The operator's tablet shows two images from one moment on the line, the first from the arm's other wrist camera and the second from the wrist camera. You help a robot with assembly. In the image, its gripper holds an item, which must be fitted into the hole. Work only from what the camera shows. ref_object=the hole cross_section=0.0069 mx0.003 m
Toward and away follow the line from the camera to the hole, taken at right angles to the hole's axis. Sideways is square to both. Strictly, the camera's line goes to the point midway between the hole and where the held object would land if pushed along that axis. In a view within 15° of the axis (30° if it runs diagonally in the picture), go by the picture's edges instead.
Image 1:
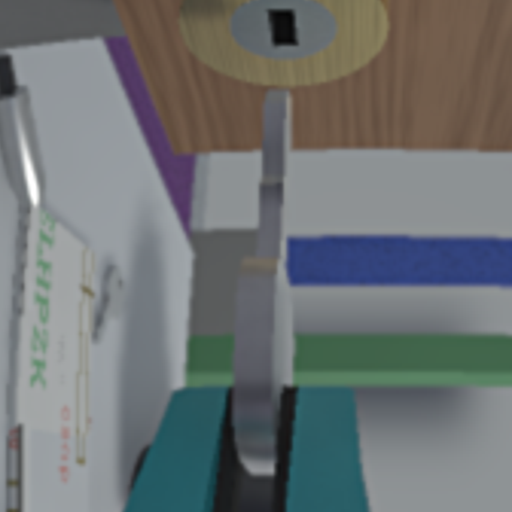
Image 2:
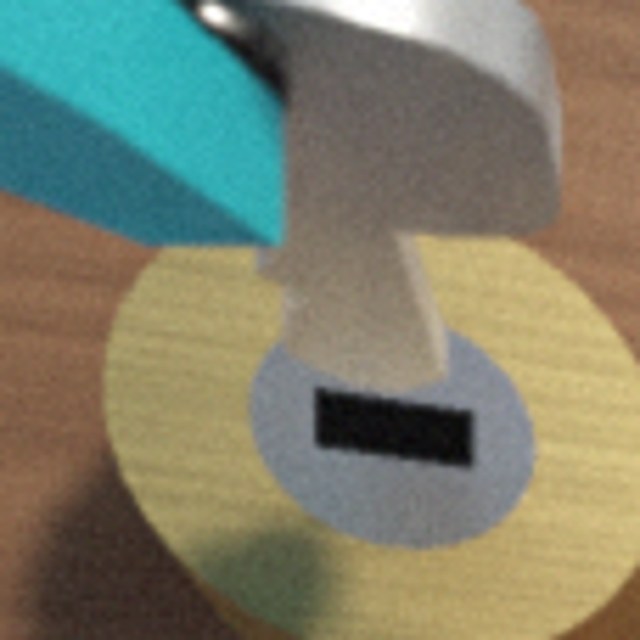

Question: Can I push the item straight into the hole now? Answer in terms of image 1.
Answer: Yes. It's lined up and straight, so push it straight in.
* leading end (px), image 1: (279, 94)
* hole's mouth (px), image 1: (283, 27)
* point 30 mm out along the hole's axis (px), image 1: (270, 264)
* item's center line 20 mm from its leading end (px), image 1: (270, 260)
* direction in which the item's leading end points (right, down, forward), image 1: [0.00, -0.98, 0.19]
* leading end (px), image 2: (375, 364)
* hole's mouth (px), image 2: (395, 429)
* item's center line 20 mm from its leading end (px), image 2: (303, 190)
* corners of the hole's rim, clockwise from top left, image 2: (313, 387), (475, 411), (475, 470), (313, 447)
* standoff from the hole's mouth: 9.4 mm
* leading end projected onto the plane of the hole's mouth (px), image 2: (403, 430)
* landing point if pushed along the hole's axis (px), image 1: (283, 29)
